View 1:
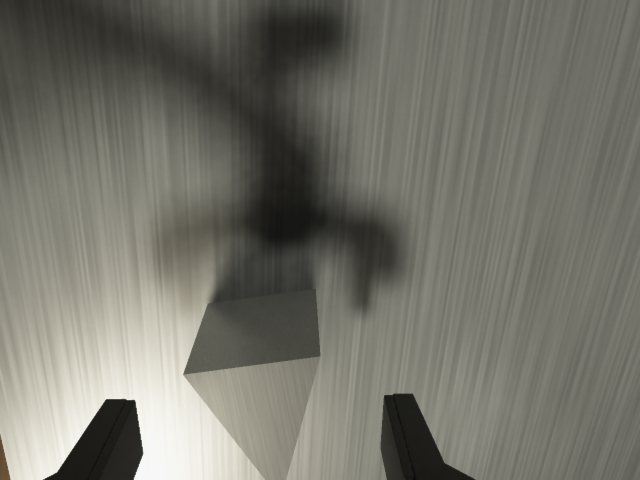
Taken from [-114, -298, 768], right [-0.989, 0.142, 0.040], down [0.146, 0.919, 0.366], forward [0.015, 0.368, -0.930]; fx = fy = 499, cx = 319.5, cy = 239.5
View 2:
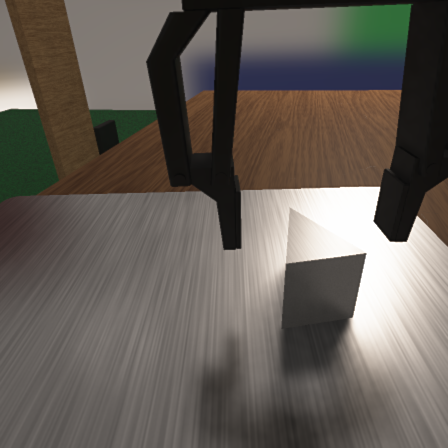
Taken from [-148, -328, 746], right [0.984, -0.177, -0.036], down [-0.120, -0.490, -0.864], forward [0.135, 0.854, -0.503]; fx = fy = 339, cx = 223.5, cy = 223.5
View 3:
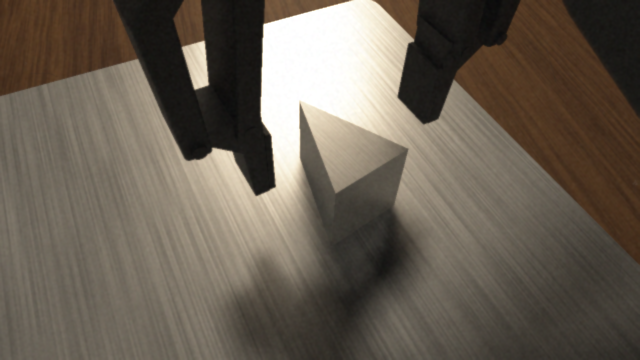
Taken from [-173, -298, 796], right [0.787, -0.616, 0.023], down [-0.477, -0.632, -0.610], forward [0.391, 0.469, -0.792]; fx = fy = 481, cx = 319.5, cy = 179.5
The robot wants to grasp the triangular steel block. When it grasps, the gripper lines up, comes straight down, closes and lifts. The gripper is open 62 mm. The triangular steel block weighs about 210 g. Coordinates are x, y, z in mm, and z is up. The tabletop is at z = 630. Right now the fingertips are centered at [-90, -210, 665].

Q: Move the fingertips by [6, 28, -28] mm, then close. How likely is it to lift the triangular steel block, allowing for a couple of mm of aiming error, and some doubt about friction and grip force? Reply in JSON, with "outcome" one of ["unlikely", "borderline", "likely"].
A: {"outcome": "likely"}
